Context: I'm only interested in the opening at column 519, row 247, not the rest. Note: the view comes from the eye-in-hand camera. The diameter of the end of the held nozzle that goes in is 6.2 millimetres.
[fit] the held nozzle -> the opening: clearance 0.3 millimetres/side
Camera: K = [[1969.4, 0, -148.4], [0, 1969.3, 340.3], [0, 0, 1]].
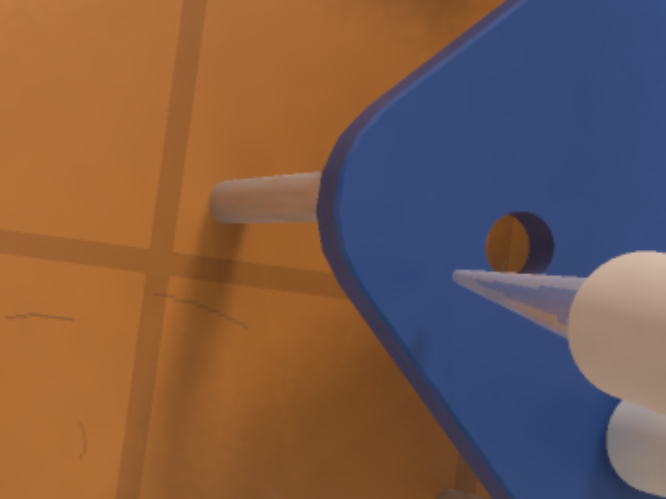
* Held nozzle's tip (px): (458,276)
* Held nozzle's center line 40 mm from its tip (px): (625,321)
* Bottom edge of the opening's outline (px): (518,282)
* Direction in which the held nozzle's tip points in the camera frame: [0.01, -0.11, 0.99]

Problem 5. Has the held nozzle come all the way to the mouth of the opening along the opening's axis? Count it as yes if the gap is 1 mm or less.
No
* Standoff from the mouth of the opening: 5.1 mm
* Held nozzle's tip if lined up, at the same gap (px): (544,247)
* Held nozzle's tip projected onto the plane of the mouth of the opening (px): (436,275)

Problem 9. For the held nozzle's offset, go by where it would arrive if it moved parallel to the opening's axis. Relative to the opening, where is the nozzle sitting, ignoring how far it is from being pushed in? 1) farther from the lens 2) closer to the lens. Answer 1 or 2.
2

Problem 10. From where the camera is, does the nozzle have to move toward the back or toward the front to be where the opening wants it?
back

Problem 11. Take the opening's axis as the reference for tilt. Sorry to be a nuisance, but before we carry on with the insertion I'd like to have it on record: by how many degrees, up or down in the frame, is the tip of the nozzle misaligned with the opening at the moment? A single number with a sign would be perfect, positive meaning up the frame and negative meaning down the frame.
+4°

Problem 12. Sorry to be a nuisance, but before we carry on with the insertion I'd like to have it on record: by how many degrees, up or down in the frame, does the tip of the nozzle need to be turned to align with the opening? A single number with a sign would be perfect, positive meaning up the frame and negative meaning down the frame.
-4°

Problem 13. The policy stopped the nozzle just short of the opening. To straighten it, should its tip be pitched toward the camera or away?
Its tip should be pitched toward the camera.

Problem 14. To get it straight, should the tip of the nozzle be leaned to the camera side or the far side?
Lean it 6° to the camera side.

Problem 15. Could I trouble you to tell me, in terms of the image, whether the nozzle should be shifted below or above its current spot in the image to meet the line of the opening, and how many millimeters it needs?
Above, 2.9 mm
